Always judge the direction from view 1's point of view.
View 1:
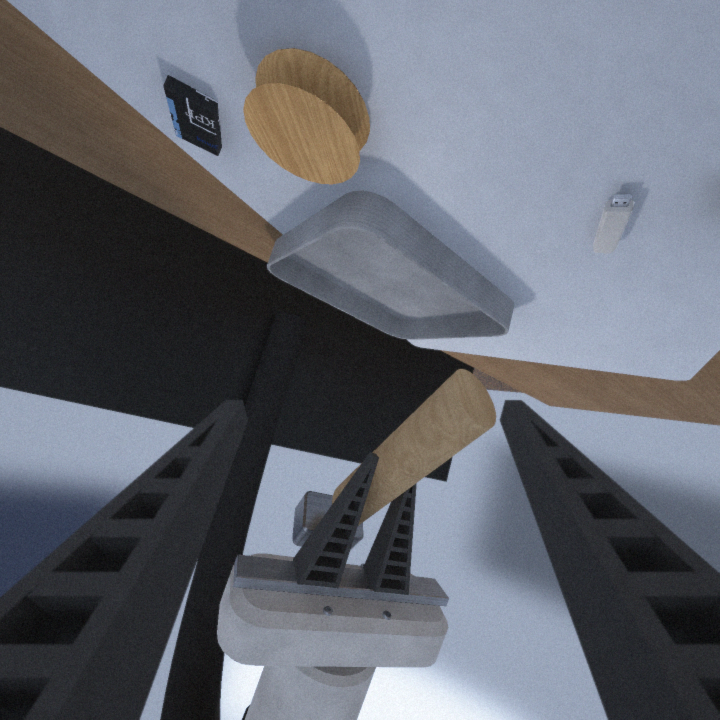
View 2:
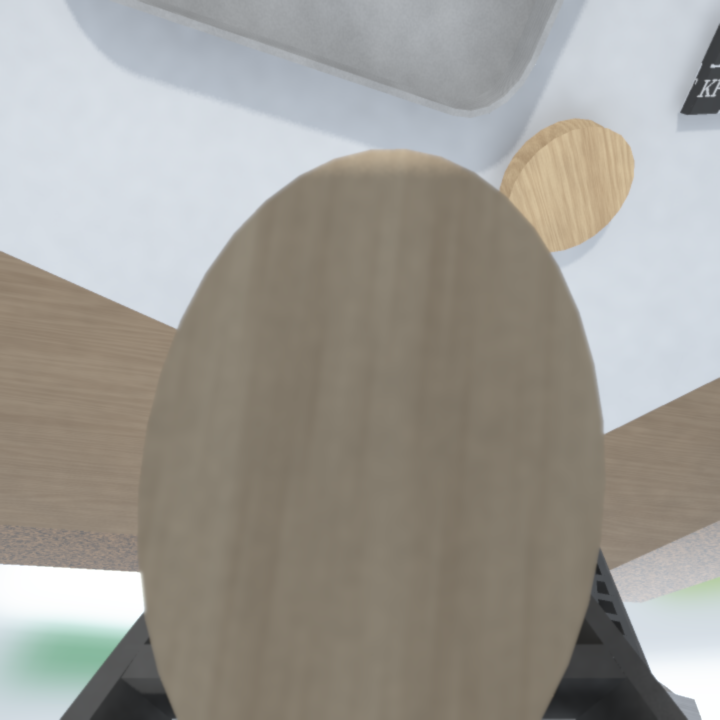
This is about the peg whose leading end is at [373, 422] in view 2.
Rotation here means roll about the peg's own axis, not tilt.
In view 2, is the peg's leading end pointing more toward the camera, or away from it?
Away
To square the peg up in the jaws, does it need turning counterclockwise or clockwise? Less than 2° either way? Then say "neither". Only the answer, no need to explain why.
Clockwise
